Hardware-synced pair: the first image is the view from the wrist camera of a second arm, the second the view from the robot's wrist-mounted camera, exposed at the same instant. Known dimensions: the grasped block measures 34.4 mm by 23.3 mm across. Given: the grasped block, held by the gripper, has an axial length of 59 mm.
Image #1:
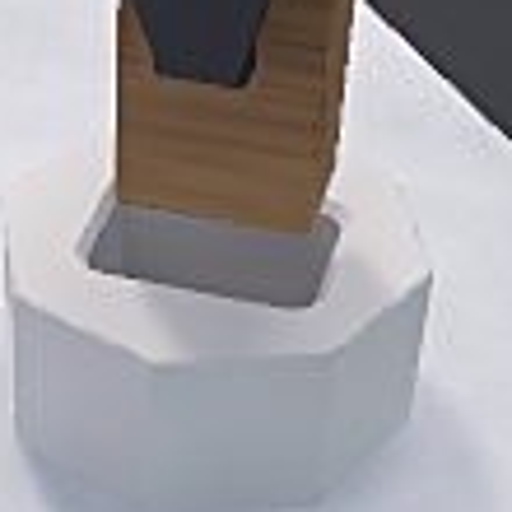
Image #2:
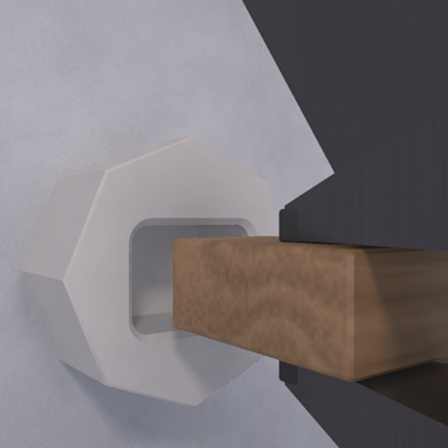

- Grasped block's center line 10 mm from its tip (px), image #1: (229, 135)
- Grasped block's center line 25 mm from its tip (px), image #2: (287, 289)
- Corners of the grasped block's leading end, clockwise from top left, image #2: (173, 241), (268, 238), (268, 312), (173, 324)
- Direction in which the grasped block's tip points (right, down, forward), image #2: [-0.59, -0.01, 0.81]
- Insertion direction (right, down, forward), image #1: [0.01, 0.75, 0.66]
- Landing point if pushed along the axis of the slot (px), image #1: (222, 234)
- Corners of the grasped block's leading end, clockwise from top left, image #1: (152, 136), (331, 167), (305, 236), (117, 202)
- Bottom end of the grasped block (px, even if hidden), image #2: (224, 279)
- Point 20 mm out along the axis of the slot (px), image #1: (222, 138)
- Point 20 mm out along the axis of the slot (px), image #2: (242, 283)
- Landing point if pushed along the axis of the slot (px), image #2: (201, 275)
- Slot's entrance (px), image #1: (215, 234)
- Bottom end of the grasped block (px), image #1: (225, 184)
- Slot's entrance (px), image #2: (198, 277)

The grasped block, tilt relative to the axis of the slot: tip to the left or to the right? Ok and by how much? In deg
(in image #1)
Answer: 0°
